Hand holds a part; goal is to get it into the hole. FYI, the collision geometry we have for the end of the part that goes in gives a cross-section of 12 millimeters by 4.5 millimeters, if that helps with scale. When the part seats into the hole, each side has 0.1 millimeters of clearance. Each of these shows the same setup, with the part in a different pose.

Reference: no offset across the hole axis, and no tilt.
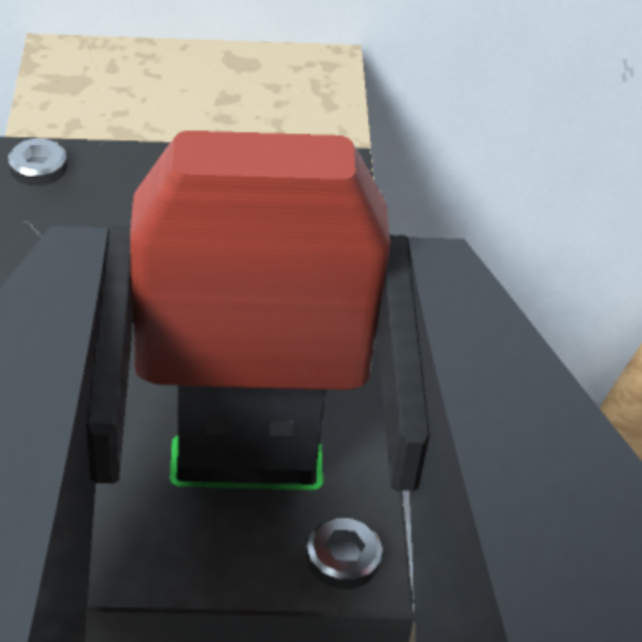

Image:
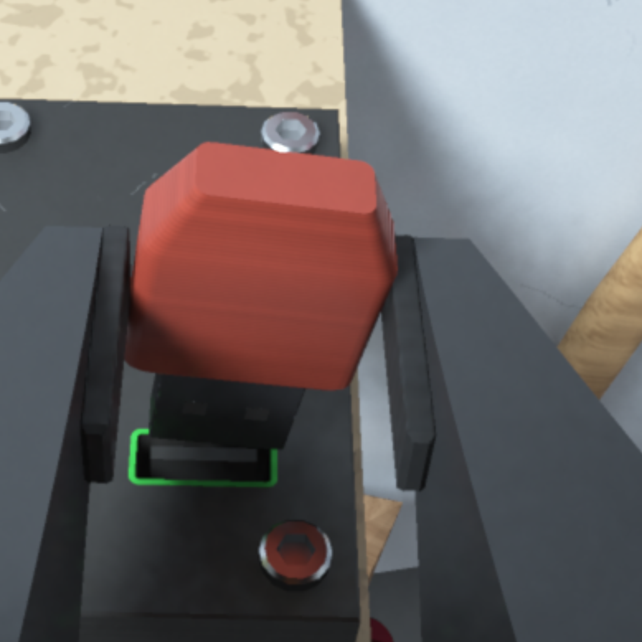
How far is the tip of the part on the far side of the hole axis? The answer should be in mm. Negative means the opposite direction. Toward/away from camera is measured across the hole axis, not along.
1

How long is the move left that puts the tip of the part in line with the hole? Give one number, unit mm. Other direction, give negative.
1

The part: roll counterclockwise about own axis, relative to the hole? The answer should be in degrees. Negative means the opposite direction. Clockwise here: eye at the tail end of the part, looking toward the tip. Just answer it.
0

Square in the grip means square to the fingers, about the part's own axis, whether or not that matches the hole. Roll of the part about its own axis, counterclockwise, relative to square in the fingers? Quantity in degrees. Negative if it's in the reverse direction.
0

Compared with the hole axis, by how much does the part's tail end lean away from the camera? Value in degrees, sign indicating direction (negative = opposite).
0

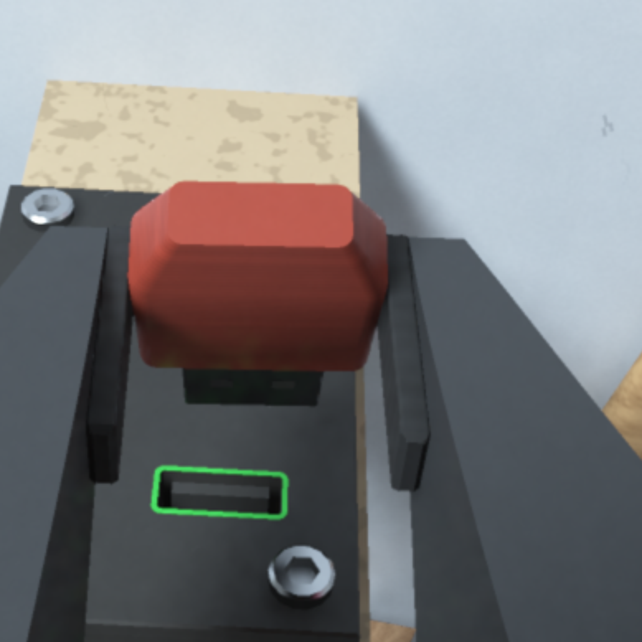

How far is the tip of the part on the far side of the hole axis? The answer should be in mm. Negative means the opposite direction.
1

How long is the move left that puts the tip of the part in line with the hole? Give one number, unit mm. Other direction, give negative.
2

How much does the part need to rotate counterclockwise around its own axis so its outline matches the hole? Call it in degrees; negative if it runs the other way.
-2

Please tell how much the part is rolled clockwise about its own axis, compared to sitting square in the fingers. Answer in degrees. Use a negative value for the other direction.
0

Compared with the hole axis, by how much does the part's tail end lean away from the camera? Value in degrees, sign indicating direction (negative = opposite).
-21

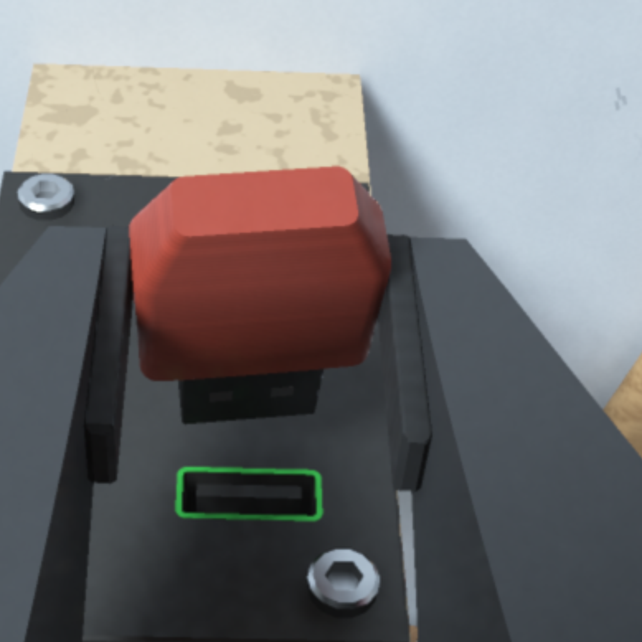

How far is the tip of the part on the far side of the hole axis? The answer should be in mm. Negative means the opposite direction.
5

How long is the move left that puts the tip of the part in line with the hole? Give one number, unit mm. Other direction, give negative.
-1

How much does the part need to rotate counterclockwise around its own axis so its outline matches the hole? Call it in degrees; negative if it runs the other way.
-7

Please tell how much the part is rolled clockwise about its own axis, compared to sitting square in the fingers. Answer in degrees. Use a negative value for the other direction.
-7

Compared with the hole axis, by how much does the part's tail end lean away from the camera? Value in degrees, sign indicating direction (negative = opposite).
-17

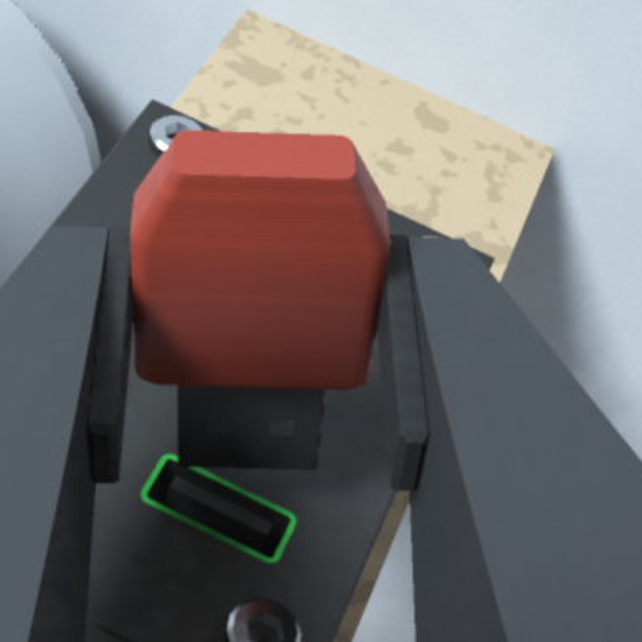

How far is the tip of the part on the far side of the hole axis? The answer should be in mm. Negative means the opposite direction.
4

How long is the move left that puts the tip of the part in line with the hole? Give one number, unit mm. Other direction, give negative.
0

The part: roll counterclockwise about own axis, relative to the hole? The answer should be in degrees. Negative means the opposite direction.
22

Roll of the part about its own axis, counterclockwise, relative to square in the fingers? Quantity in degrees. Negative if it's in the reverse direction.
0

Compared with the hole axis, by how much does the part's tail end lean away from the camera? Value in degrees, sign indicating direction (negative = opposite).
1

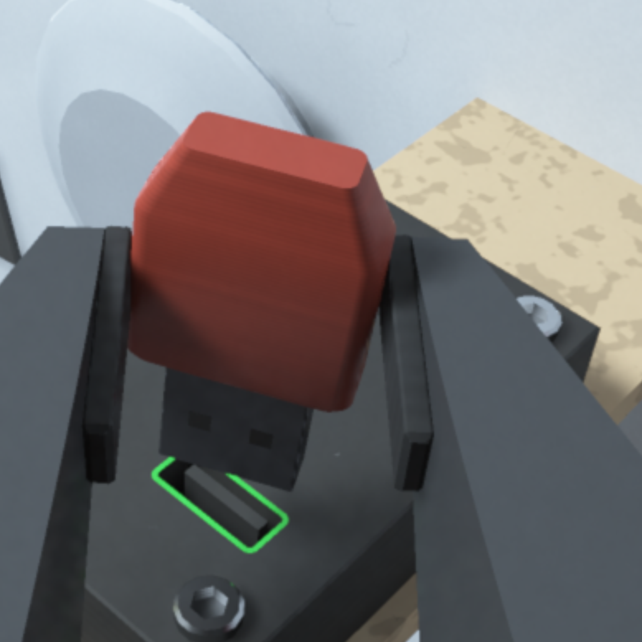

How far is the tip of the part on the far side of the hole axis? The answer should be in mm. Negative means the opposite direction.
-3

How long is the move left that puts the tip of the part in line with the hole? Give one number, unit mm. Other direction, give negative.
1

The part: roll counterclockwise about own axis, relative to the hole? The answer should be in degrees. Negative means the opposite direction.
27

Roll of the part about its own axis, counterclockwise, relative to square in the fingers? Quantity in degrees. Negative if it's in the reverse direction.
-16

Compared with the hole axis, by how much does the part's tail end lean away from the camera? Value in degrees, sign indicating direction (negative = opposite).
3

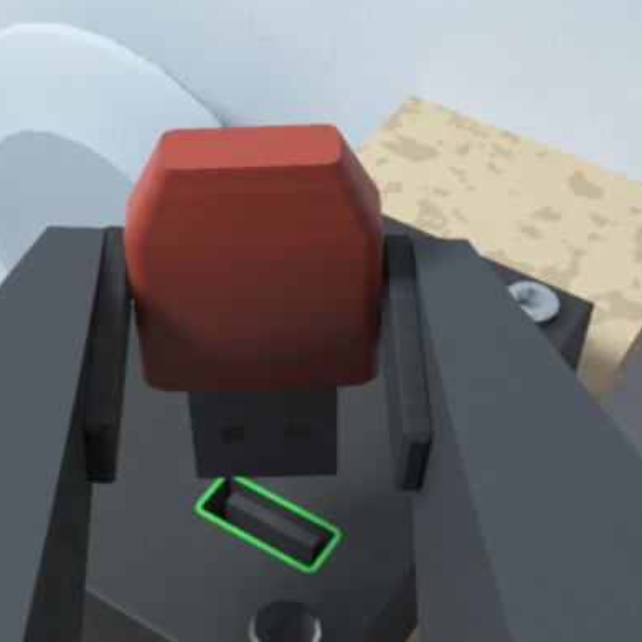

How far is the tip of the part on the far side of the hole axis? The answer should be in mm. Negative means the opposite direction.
-2

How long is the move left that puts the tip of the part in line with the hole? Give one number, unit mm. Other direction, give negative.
0

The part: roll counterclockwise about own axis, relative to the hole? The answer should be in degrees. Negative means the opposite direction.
33

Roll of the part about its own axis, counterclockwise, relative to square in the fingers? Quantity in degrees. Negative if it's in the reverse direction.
0

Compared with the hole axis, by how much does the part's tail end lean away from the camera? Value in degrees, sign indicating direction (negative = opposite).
2

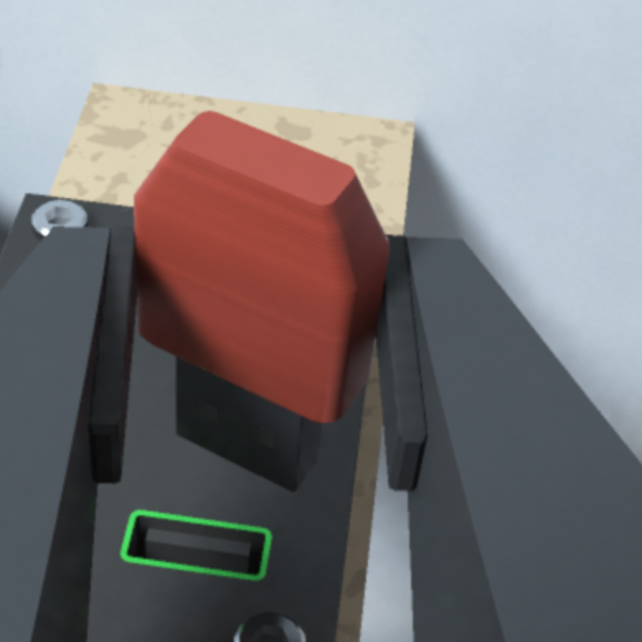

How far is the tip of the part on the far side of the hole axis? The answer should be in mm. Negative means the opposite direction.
3

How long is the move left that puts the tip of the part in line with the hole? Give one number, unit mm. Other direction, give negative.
4

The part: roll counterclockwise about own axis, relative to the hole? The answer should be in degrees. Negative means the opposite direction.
-22

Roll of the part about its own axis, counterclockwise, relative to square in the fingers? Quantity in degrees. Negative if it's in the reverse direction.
-30

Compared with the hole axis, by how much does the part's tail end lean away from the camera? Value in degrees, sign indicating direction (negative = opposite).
-1
